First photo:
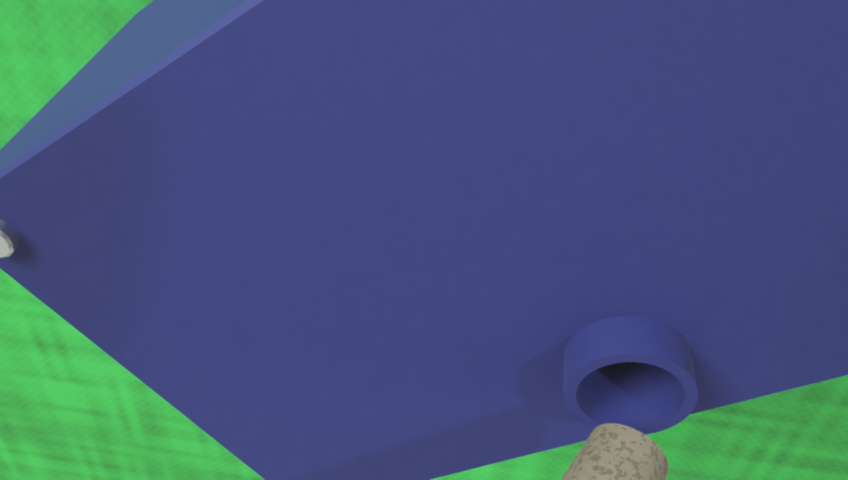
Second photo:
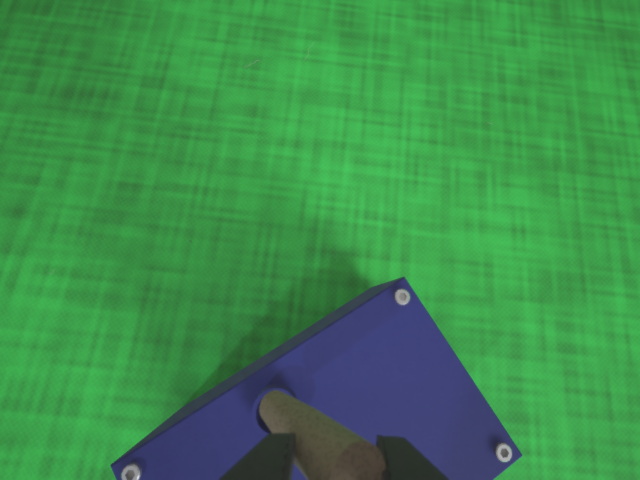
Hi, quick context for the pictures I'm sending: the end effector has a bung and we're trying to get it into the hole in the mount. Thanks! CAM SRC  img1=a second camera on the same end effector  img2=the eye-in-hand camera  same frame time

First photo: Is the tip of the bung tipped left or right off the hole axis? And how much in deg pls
24.4° right

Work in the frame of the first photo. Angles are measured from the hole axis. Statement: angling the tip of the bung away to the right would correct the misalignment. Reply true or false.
false

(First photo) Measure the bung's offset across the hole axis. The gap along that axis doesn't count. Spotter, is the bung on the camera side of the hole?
No

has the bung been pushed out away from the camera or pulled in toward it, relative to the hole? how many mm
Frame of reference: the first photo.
pushed out away from the camera, 3.3 mm

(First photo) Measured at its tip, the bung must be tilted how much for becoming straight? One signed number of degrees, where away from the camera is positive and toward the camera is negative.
-6.0°

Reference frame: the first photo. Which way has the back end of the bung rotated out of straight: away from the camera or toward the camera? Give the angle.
Toward the camera, 6.0°

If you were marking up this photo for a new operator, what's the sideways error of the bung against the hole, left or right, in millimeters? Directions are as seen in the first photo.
Left, 0.7 mm

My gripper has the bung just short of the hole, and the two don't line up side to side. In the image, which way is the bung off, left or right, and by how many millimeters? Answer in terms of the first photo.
Left, 0.7 mm
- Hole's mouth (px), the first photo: [629, 396]
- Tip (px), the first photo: [628, 453]
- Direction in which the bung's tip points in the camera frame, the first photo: [0.54, -0.55, 0.64]
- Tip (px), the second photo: [273, 406]
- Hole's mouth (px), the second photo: [275, 413]
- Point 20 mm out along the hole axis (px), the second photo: [267, 439]
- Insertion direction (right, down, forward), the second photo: [-0.05, 0.22, 0.97]
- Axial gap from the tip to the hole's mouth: 5.1 mm
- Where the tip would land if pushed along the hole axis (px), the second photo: [275, 401]
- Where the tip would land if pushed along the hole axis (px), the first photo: [625, 415]
